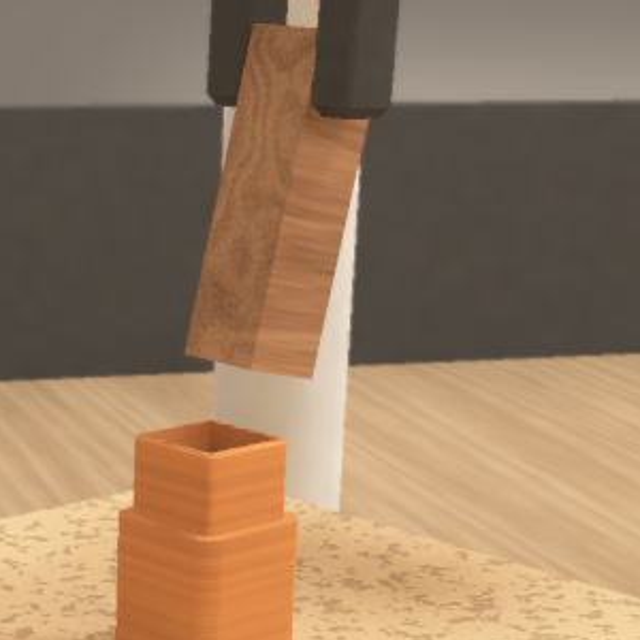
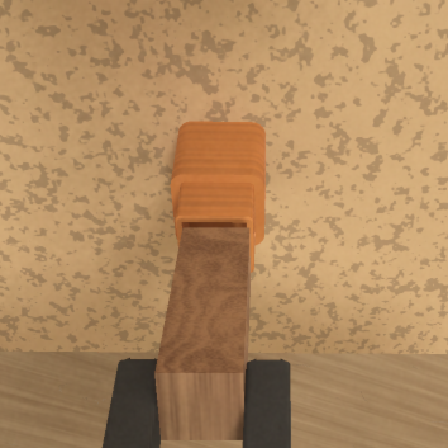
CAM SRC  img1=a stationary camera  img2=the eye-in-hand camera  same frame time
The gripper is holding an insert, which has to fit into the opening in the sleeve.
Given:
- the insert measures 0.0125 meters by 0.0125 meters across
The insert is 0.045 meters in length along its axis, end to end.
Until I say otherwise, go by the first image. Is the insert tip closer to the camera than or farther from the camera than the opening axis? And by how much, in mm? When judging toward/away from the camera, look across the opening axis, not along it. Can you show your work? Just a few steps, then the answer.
The first image: tip at (248, 366), opening at (211, 436)
The second image: tip at (217, 257), opening at (215, 246)
Let g be the gap along the axis, d the offset away from the first image's camera, and s the offset to the right in the first image
s ≈ 4.7 mm
In the first image it looks 9.7 mm out along the axis: 0.97 g + 0.24 d = 9.7
In the second image it looks 0.5 mm across the axis (right is positive): -0.77 d + 0.63 s = 0.5
Solving: g = 9.2 mm, d = 3.2 mm
Answer: Farther, 3.2 mm

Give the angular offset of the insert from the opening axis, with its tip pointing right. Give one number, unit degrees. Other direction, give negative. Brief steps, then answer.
Tip at (248, 366)
30 mm back along its center line: (295, 146)
If it were straight, that would be at (257, 143)
The difference has a component of 38.0 px right
At about 7.54 px/mm, that's 38.0 / 7.54 = 5.0 mm
Its rear end leans asin(5.0 / 30) = 10° that way, so its tip points left
Answer: -10

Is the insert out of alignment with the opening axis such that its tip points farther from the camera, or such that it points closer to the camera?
Closer
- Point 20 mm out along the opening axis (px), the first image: (216, 291)
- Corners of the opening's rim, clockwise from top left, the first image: (144, 434), (211, 421), (278, 439), (210, 453)
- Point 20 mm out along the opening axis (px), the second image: (209, 318)
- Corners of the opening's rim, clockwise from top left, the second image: (181, 221), (246, 222), (248, 270), (186, 269)
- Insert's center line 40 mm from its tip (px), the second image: (203, 387)
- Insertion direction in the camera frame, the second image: [-0.01, -0.71, 0.70]
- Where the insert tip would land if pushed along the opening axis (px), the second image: (220, 225)
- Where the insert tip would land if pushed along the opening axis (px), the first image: (245, 432)
